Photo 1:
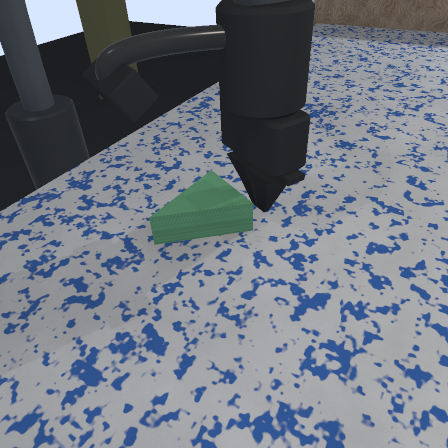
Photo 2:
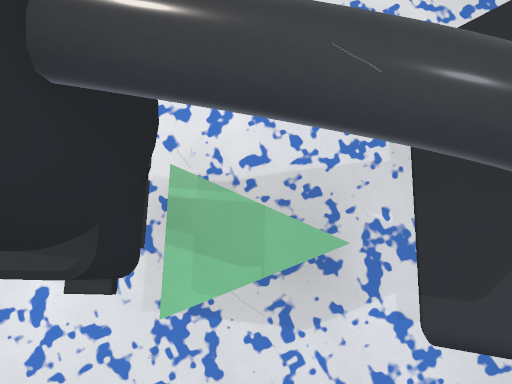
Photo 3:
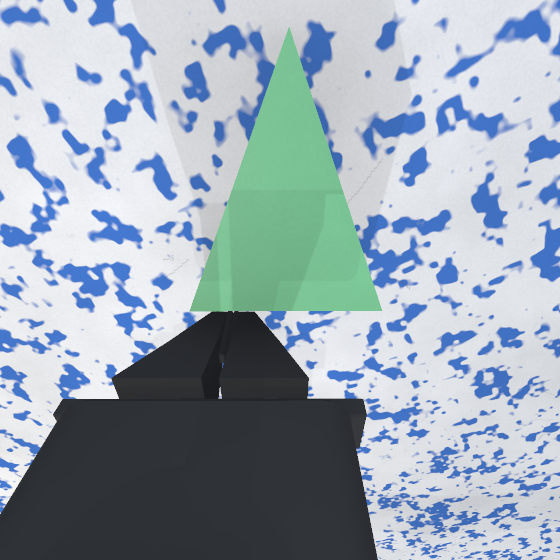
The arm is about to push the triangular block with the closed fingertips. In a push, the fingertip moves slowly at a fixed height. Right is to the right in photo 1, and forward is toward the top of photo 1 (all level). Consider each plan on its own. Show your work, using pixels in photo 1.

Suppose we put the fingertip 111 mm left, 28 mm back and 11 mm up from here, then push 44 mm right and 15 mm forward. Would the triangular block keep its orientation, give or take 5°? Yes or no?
Center of mass: (206, 209)
Path: (127, 221) to (181, 208)
The line of the push goes through the center of mass.
The fingertip meets that side 53° from head-on, so it slides along it, and the force ends up right of the center of mass.
That turns it counterclockwise.
Answer: No

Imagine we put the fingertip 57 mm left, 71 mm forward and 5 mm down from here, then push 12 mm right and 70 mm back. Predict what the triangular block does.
Center of mass: (206, 209)
Path: (200, 172) to (210, 212)
Looking along the push, its line passes 4 mm left of the center of mass.
The fingertip meets that side 46° from head-on, so it slides along it, and the force ends up left of the center of mass.
That turns it clockwise.
Answer: It slides, and turns clockwise by about 35° (seen from above).

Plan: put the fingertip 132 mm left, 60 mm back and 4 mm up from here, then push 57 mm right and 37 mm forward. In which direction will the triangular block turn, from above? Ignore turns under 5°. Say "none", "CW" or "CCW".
Center of mass: (206, 209)
Path: (93, 255) to (172, 223)
The line of the push goes through the center of mass.
That leaves almost no lever to turn it.
Answer: none

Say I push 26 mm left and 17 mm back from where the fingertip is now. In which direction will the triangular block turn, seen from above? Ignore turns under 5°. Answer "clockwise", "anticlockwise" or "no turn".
Center of mass: (206, 209)
Path: (260, 207) to (230, 220)
Looking along the push, its line passes 21 mm left of the center of mass.
Pushing on the left turns it clockwise.
Answer: clockwise
